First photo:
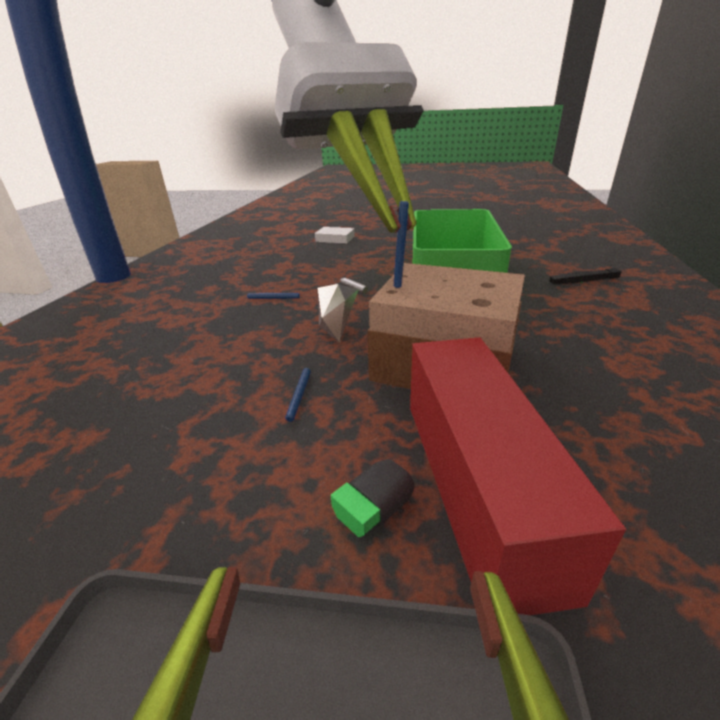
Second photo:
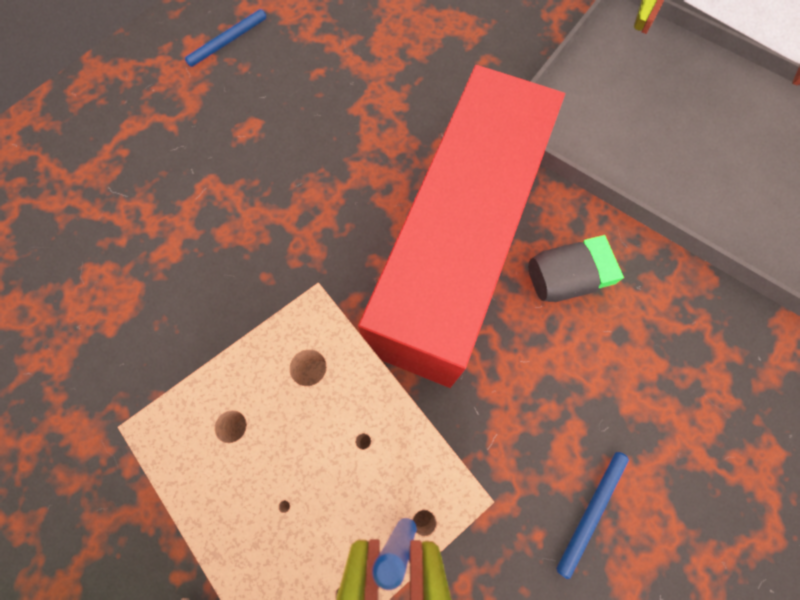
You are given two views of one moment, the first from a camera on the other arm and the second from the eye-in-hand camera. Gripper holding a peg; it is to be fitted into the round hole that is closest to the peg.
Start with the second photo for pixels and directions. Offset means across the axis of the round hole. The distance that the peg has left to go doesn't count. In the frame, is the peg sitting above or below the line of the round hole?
Below
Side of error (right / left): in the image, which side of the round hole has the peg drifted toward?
Left
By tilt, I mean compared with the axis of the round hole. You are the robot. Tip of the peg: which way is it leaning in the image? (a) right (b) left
a
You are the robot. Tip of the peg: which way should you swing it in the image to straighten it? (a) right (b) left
b
